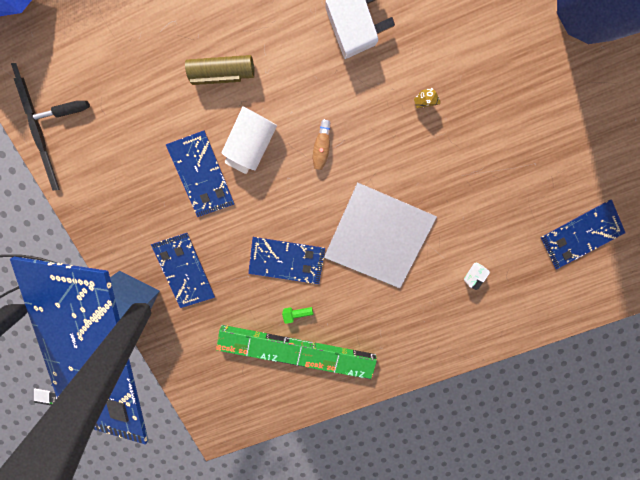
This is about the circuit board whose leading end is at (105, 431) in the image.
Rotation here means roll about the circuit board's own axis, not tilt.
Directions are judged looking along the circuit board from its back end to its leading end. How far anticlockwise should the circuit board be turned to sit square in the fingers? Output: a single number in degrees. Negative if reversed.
+16
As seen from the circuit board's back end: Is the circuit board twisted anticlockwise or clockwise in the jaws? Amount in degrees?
16 degrees clockwise
